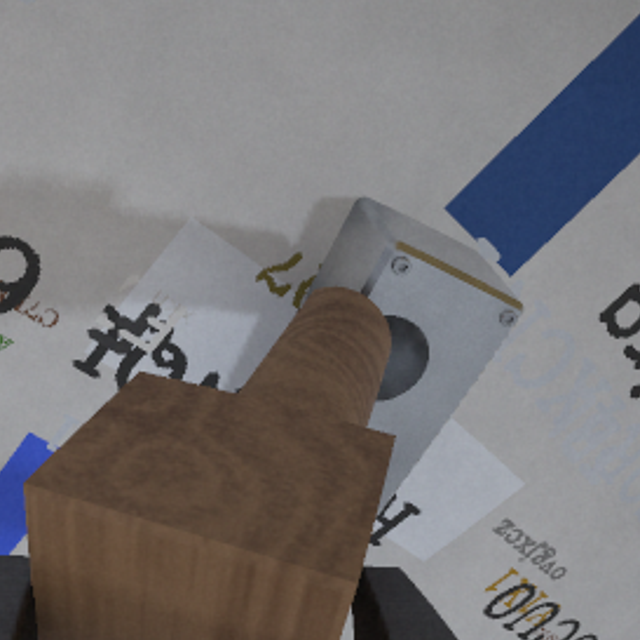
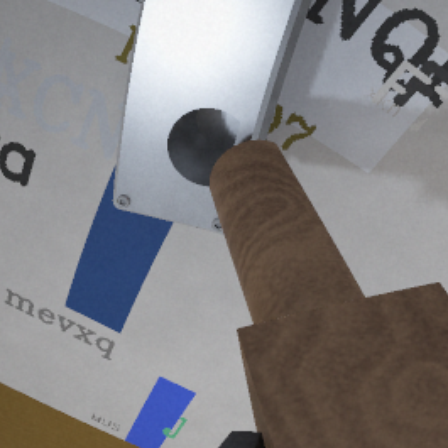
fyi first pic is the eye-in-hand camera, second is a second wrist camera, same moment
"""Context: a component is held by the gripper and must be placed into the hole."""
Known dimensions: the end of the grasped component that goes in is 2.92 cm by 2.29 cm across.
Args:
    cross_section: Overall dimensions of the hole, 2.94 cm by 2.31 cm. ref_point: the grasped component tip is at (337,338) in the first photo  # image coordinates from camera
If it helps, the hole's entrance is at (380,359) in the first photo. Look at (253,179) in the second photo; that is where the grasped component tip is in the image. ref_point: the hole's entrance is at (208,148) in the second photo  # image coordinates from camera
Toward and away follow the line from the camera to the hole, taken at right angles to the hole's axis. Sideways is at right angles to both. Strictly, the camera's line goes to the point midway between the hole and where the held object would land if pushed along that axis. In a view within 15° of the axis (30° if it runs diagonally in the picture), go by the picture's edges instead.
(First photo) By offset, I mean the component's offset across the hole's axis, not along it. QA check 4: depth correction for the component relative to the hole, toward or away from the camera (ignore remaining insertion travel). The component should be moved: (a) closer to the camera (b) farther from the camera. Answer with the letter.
b
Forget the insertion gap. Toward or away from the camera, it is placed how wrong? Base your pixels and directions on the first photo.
Too much toward the camera
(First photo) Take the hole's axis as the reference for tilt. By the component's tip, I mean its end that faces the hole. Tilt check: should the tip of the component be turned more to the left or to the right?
left
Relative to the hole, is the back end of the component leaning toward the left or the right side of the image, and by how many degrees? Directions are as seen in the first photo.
Toward the left side, 16 degrees
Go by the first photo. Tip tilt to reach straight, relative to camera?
19° toward the camera.
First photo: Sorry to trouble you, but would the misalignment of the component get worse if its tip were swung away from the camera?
Yes
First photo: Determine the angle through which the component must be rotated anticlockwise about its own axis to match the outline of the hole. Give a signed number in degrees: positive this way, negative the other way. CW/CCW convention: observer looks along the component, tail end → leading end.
-18
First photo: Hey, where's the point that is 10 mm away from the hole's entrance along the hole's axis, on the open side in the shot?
(389,379)
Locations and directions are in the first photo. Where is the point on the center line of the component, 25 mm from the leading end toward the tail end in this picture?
(319,373)
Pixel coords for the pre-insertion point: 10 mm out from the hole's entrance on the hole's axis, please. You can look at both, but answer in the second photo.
(199,159)
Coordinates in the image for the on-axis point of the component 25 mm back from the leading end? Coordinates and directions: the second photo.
(271,218)
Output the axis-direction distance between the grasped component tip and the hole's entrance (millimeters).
6
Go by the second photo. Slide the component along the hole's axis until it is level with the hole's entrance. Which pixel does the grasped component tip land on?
(256,171)
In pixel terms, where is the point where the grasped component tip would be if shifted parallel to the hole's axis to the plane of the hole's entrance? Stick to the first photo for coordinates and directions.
(332,327)
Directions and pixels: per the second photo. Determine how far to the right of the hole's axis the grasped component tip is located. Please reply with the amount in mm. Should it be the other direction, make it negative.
19
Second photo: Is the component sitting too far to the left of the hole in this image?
No
